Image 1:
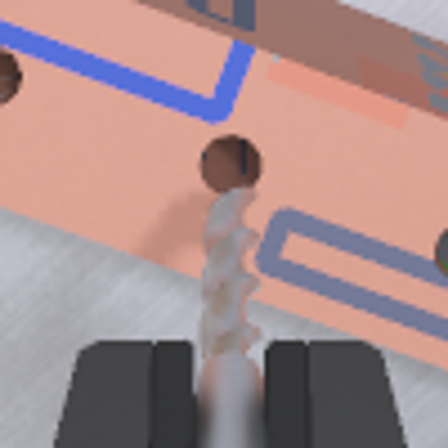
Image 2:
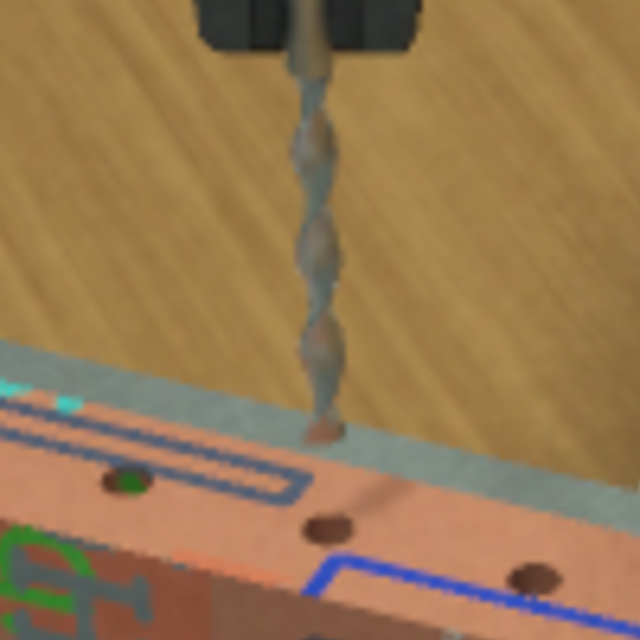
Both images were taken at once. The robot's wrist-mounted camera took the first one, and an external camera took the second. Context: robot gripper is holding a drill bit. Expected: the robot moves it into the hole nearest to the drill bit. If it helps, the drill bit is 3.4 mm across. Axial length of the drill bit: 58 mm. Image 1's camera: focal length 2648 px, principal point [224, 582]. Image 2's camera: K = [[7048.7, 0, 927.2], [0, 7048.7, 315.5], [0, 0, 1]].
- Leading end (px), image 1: [231, 202]
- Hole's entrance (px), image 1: [230, 165]
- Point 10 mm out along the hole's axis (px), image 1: [230, 211]
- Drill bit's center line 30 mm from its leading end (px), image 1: [230, 370]
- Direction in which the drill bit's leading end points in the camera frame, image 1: [0.00, -0.41, 0.91]
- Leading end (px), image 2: [324, 438]
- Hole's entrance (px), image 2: [329, 530]
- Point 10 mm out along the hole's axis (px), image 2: [324, 418]
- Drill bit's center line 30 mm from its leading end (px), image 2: [311, 91]
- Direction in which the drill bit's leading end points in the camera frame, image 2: [-0.02, 0.82, 0.58]
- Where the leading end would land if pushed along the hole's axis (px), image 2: [328, 530]
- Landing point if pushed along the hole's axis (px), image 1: [231, 165]
